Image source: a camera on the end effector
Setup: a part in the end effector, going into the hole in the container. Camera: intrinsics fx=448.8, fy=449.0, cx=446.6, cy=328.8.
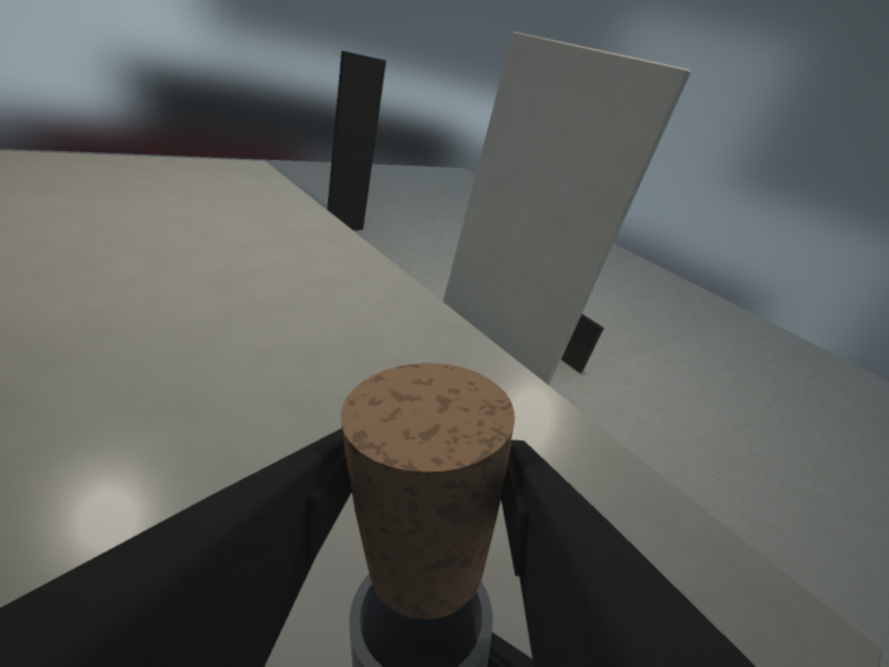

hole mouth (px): [421, 610]
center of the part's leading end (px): [426, 560]
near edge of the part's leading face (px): [425, 619]
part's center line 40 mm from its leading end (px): [428, 430]
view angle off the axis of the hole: 33 degrees
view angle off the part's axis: 35 degrees
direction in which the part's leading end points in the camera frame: [-0.03, 0.89, 0.46]
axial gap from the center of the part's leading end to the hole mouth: 22.4 mm
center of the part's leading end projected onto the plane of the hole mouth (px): [424, 619]
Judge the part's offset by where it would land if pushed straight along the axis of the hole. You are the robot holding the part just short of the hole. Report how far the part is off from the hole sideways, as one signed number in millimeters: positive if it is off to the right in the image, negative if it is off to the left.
+0.9 mm
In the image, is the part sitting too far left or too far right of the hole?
Right
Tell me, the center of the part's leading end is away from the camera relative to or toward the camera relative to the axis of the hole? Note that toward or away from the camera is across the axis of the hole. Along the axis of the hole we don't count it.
toward
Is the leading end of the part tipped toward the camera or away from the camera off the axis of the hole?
away
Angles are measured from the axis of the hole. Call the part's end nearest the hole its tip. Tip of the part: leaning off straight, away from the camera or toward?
Away
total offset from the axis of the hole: 2.5 mm
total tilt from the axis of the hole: 3 degrees
